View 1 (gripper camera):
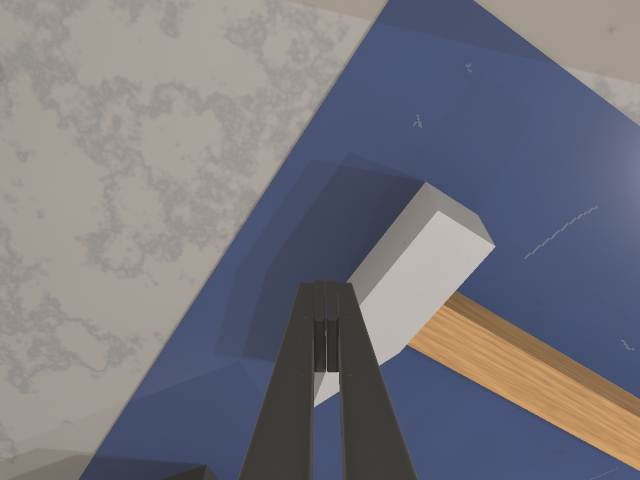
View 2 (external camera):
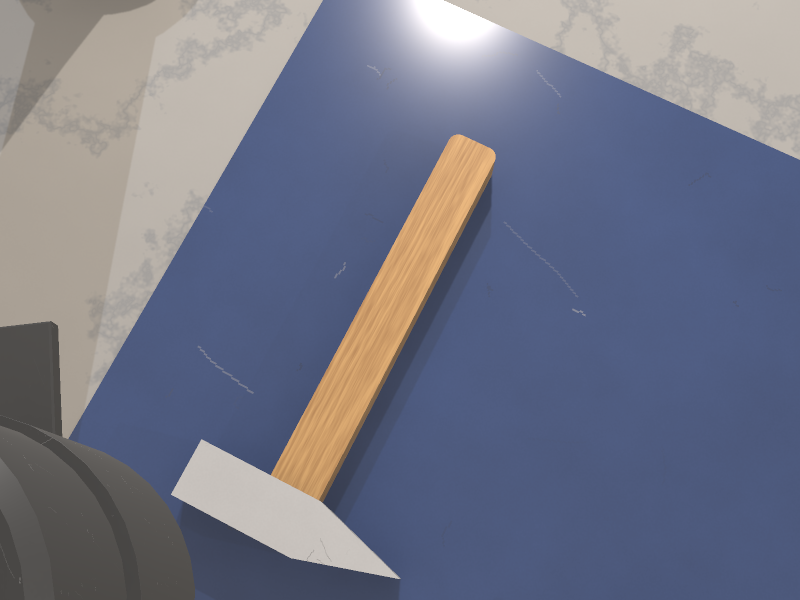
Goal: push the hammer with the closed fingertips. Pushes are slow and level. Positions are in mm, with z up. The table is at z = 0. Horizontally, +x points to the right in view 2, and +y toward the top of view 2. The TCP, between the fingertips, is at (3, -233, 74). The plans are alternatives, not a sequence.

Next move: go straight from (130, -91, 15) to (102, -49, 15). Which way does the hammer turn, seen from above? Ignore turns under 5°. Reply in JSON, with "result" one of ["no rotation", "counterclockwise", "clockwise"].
{"result": "counterclockwise"}

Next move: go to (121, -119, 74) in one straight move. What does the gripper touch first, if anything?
Nothing

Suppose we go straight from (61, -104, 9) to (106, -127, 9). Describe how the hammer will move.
It slides, and turns clockwise by about 25° (seen from above).
